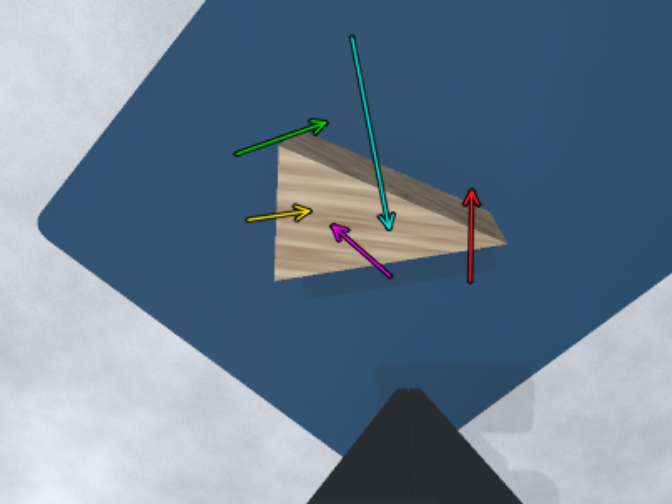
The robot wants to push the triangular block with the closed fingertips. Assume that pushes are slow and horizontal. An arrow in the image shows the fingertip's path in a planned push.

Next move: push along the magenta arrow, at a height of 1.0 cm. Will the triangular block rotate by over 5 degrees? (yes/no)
yes
